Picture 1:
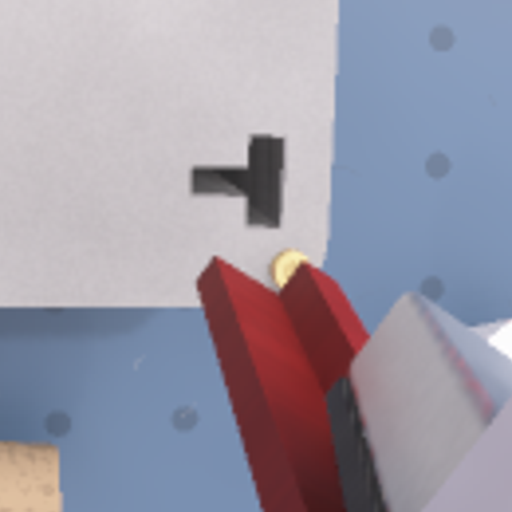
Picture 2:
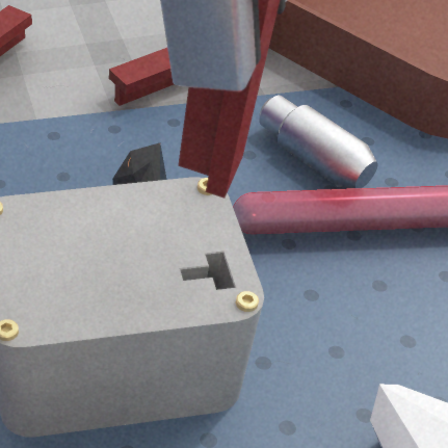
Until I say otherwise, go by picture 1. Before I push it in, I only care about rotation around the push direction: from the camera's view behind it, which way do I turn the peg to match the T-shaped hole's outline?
Counterclockwise
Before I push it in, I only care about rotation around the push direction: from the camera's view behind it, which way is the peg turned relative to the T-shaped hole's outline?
Clockwise
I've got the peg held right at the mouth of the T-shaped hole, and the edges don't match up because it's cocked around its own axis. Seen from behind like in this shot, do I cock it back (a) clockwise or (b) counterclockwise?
b
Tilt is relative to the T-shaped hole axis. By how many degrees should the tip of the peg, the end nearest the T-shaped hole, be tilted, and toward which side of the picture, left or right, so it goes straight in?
2° to the left
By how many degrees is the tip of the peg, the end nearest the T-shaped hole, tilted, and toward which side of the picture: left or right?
2° to the right
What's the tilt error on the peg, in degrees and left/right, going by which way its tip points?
2° right
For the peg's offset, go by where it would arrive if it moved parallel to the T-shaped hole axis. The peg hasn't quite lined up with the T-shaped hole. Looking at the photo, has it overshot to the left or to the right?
It has overshot to the left.
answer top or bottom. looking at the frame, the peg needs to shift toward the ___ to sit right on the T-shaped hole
top
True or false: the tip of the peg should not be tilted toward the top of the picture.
True
